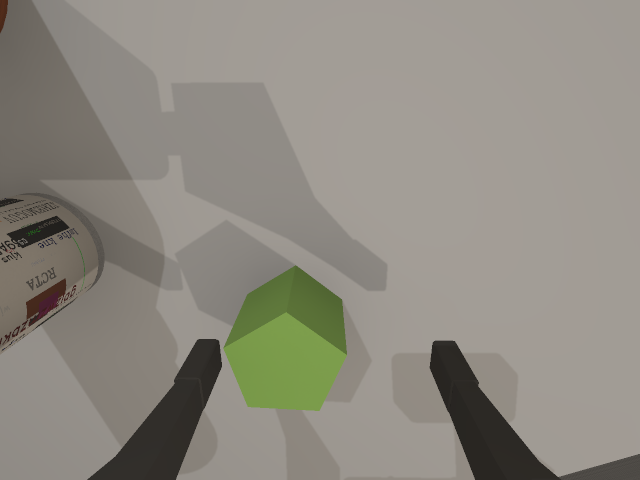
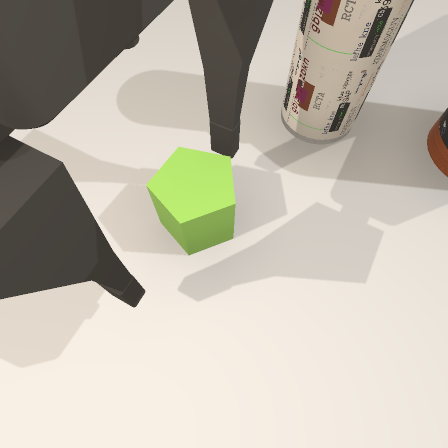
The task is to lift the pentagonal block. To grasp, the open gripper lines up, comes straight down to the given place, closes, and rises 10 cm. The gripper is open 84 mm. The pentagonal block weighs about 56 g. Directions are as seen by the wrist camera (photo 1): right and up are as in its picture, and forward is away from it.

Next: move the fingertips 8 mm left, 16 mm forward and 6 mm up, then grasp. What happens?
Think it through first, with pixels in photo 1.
Open fingertips: (213, 327) and (401, 328)
Their height above the table: 19 mm
Way in: clear.
The fingers overlap it by 24 mm from their tips.
Width at the pads: 44 mm
Once gripped, the pads press on it about 5° from head-on.
Weight: about 56 g
Center of mass: (290, 335), 3 mm horizontally from the middle of where it's gripped
The pads can hold that.
Answer: It's held firmly, and lifts cleanly.
